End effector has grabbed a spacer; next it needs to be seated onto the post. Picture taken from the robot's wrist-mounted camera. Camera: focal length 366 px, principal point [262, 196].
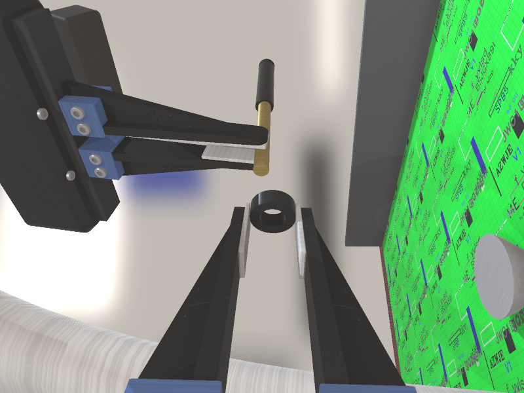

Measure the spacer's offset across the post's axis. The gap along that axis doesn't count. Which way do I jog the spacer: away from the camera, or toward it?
away
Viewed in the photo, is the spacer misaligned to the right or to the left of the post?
Right
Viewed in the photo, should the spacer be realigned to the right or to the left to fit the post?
Left
